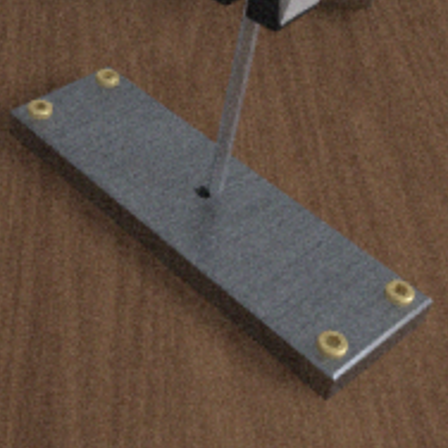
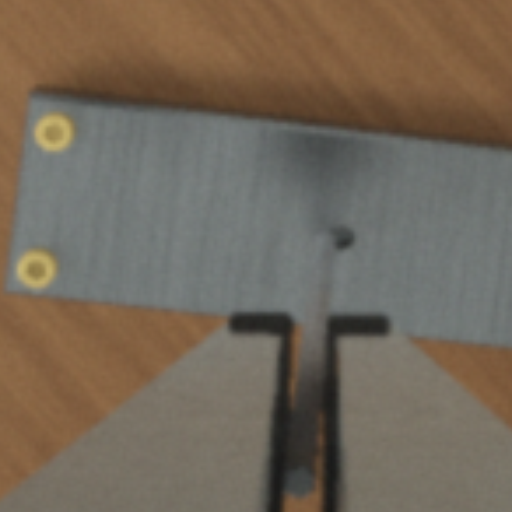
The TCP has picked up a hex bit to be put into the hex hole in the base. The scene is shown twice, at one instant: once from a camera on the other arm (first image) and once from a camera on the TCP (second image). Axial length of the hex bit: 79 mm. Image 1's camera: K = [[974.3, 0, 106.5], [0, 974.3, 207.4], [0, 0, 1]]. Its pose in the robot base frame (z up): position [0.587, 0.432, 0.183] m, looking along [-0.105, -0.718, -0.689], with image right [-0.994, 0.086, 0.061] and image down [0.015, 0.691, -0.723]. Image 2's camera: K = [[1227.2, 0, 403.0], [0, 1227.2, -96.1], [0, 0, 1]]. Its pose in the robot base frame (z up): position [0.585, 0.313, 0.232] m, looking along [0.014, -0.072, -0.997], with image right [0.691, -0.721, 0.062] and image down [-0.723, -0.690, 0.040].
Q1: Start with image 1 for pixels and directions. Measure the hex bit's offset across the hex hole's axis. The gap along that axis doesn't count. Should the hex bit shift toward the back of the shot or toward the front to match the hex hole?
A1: Toward the back

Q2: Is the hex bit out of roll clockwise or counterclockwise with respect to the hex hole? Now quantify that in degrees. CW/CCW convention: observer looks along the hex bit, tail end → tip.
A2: Hard to tell from this view: probably between 26° clockwise and 11° counterclockwise. I'd look again from closer, or from another side.

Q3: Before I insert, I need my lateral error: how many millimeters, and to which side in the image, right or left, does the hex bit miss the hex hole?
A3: 2.3 mm, right

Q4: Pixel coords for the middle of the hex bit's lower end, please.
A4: [214, 190]

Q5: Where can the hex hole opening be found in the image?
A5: [204, 192]

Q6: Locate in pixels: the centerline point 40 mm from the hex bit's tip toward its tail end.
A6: [245, 48]

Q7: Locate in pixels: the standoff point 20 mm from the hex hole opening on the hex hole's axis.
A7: [215, 125]

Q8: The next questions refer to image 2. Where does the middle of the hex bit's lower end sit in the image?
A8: [324, 241]

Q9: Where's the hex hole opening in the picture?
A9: [341, 237]

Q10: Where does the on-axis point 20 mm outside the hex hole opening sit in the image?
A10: [343, 279]

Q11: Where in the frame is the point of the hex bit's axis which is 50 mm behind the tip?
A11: [311, 365]

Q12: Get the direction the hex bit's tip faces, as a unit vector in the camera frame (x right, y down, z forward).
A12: [-0.03, -0.03, 1.00]

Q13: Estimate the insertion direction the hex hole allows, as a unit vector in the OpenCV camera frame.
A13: [-0.06, -0.04, 1.00]

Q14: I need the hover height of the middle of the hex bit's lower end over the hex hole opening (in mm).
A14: 2.6 mm

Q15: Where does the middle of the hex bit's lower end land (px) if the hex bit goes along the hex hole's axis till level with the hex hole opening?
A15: [324, 237]

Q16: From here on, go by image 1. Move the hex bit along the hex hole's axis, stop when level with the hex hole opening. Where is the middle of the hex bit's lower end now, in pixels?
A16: [213, 198]
